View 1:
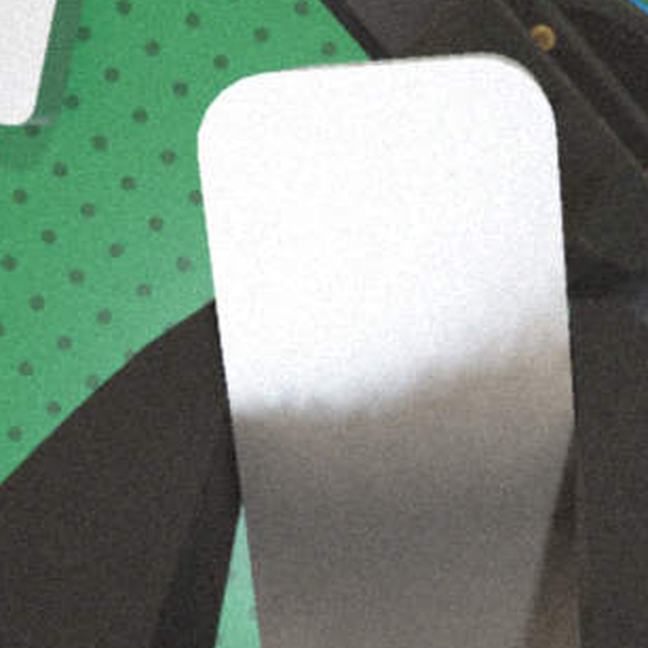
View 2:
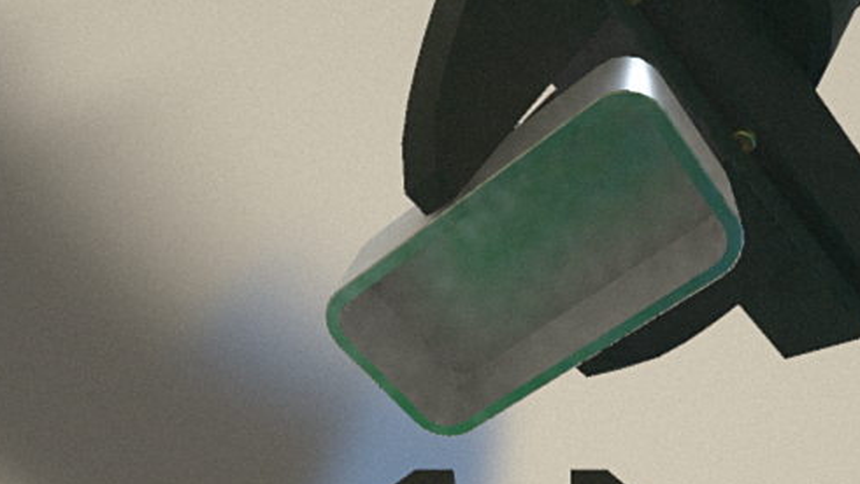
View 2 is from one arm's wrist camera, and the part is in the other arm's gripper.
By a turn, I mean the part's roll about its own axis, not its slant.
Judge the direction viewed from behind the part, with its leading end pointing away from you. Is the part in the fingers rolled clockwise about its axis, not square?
no

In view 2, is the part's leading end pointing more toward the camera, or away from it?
toward
